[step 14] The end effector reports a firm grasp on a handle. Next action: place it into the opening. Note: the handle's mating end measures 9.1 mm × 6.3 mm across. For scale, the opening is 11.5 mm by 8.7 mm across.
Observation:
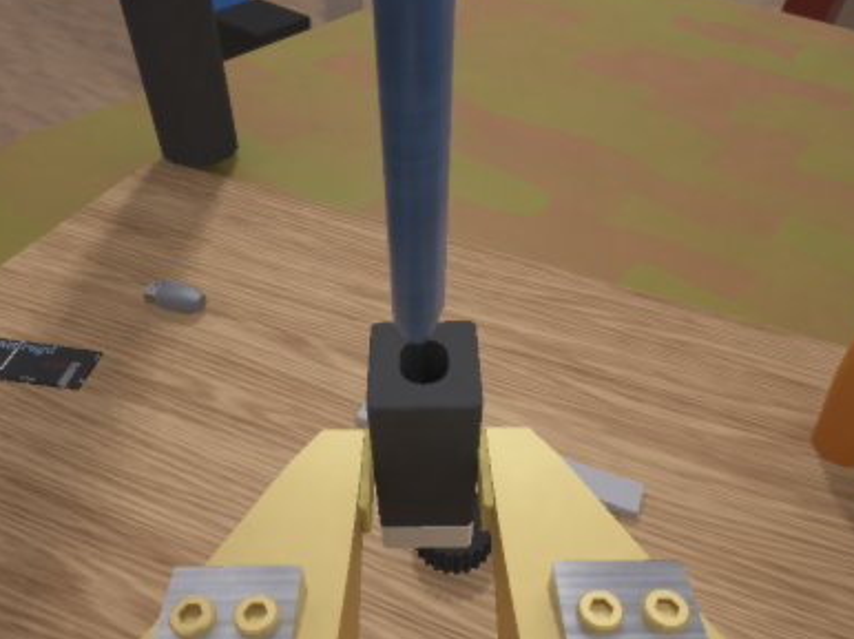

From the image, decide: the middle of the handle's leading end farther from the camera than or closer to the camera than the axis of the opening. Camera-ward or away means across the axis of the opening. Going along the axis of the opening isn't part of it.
closer
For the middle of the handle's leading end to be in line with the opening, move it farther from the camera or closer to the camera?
farther
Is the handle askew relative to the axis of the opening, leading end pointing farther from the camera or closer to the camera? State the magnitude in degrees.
farther, 8 deg
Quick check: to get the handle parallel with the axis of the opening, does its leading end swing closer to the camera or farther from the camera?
closer
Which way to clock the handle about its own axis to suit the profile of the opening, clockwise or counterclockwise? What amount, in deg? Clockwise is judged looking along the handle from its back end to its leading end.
counterclockwise, 19 deg
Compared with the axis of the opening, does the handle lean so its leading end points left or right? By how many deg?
0 deg
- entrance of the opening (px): [423, 361]
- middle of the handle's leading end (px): [419, 329]
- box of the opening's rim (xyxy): [399, 339, 448, 384]
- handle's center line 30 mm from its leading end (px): [416, 126]
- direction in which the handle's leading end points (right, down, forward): [0.01, 0.51, 0.86]
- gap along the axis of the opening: 18 mm
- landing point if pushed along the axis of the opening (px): [421, 415]
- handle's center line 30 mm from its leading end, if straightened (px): [414, 106]
